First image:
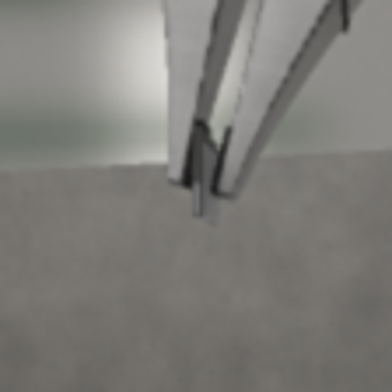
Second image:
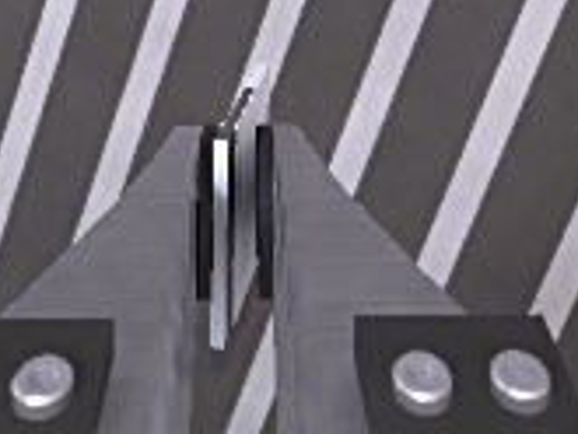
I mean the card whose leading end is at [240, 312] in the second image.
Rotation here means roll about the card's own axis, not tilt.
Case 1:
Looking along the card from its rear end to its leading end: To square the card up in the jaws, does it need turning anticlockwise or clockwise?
Anticlockwise
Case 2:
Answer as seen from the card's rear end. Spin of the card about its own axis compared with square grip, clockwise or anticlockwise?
Clockwise
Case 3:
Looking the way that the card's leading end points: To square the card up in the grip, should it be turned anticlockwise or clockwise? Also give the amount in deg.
Anticlockwise, 15.5°
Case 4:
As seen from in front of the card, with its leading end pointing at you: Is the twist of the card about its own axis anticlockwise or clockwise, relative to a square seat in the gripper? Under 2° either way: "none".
Anticlockwise
